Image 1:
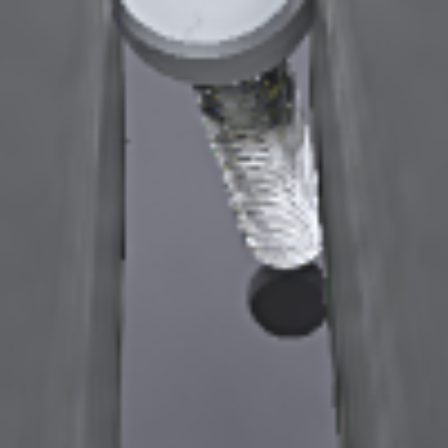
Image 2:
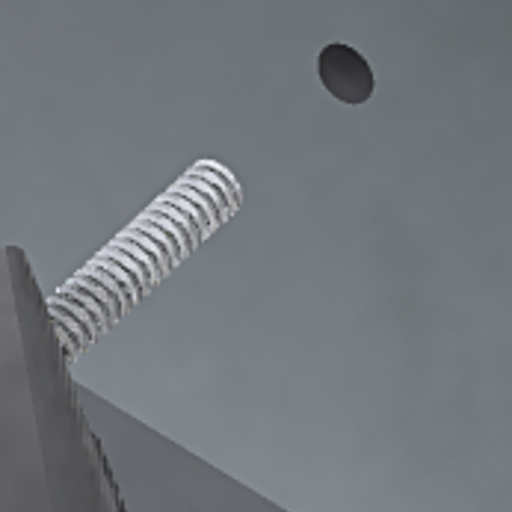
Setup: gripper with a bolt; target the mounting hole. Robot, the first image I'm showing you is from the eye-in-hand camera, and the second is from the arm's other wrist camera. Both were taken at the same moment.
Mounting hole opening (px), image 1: (289, 296)
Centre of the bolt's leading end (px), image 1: (285, 228)
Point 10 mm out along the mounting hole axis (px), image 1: (291, 251)
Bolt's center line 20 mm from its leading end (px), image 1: (249, 101)
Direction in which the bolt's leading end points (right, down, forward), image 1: [0.15, 0.36, 0.92]
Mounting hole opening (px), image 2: (345, 74)
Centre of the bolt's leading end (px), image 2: (219, 183)
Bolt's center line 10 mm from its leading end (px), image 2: (134, 261)
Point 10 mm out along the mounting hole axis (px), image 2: (267, 134)
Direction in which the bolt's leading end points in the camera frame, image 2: [0.69, -0.64, 0.35]
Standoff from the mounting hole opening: 16.9 mm
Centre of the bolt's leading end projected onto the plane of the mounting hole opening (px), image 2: (353, 78)
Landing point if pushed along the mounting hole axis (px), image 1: (284, 307)
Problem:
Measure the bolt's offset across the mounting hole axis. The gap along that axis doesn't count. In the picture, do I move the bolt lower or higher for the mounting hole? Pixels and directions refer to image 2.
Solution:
Move it higher in the picture.
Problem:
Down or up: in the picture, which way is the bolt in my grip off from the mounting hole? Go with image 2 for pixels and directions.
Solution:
down
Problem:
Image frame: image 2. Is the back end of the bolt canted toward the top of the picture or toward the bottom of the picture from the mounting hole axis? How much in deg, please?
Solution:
4° down
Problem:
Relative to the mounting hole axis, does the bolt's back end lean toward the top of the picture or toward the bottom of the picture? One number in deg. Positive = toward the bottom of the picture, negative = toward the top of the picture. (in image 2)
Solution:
4
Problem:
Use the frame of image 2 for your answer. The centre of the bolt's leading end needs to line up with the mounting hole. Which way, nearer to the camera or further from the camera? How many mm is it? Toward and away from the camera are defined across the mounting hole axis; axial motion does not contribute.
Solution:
0.4 mm further
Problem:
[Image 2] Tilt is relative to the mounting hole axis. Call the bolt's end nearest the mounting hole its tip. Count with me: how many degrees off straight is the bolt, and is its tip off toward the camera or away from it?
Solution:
4 degrees, toward the camera.
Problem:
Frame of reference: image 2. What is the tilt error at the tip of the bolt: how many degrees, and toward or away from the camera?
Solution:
4° toward the camera
